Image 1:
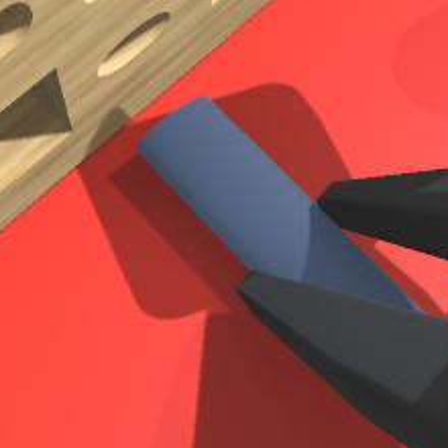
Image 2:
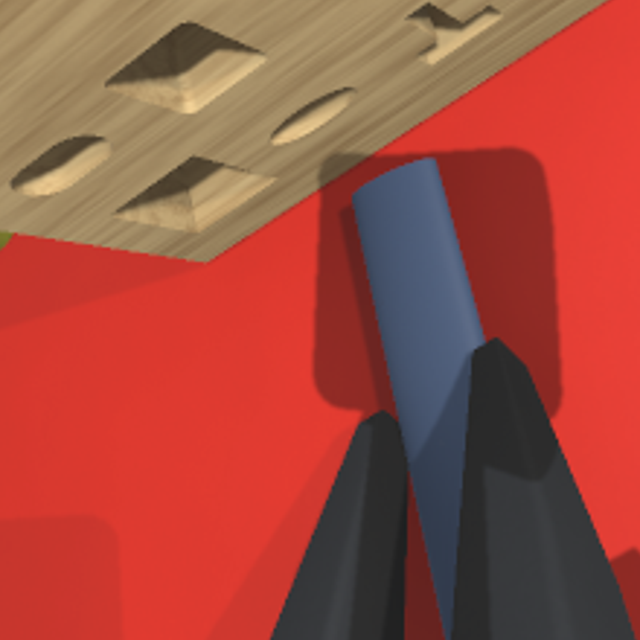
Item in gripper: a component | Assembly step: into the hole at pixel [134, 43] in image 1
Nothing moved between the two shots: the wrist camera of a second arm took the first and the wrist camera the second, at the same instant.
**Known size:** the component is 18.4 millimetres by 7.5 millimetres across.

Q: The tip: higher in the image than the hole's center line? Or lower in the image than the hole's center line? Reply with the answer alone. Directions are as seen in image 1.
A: Lower
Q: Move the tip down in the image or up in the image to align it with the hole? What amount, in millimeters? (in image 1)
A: Up, 7.2 mm
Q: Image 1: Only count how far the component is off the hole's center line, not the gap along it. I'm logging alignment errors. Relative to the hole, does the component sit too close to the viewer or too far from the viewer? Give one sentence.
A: It sits too far from the viewer.
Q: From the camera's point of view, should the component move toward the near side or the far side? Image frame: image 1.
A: Toward the near side.
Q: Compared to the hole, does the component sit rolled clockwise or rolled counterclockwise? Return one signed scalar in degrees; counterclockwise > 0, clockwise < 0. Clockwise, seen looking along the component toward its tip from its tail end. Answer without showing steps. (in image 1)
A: 0
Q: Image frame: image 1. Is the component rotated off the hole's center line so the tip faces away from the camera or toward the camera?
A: Away
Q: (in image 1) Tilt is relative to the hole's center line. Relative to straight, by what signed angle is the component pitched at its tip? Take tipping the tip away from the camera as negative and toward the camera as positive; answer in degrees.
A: -2°
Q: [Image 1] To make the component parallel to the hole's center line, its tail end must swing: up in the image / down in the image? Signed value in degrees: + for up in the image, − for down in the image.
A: 5
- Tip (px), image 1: (172, 123)
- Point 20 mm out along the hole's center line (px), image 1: (210, 105)
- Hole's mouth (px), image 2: (312, 116)
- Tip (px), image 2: (392, 179)
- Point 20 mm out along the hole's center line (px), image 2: (343, 224)
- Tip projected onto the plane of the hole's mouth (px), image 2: (379, 140)
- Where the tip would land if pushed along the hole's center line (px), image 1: (144, 100)
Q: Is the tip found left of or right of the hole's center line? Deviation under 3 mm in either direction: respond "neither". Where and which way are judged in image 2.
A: Right
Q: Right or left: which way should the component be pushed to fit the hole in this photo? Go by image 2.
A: It should be pushed to the left.
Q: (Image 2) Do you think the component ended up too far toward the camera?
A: No
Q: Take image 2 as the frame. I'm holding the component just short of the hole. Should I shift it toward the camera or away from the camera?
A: I should shift it toward the camera.
